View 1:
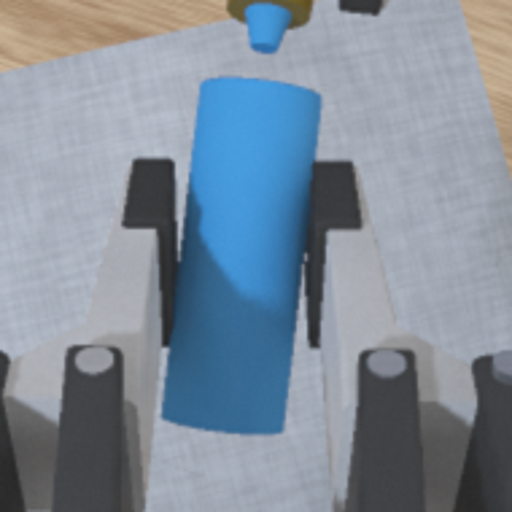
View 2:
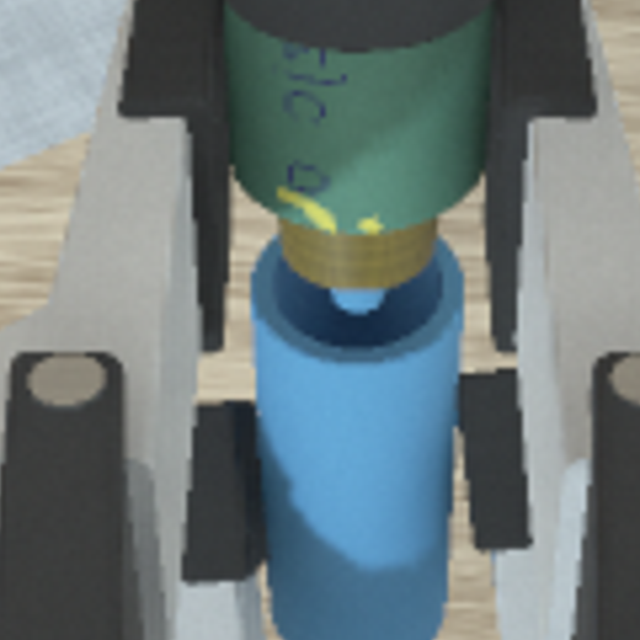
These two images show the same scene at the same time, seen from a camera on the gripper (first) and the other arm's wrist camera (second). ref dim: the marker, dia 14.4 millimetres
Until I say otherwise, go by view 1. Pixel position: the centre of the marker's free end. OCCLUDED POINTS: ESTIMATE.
(264, 48)

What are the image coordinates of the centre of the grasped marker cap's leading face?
(261, 89)

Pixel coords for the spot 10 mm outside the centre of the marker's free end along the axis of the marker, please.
(256, 110)

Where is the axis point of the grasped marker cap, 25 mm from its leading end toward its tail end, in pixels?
(242, 248)

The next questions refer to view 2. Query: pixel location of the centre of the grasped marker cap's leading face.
(357, 282)

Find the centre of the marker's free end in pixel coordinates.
(358, 295)

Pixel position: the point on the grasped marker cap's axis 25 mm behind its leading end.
(357, 450)

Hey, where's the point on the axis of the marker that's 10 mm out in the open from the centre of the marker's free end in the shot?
(358, 382)

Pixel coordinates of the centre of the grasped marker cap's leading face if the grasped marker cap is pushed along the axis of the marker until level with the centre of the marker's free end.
(357, 245)

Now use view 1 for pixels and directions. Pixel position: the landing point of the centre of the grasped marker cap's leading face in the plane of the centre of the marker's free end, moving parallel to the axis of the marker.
(264, 64)

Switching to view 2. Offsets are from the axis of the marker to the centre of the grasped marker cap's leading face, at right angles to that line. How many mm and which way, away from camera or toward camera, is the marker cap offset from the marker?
7 mm away from the camera.

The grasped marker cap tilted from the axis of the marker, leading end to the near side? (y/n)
yes

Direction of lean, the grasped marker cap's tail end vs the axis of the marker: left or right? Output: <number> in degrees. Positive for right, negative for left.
0
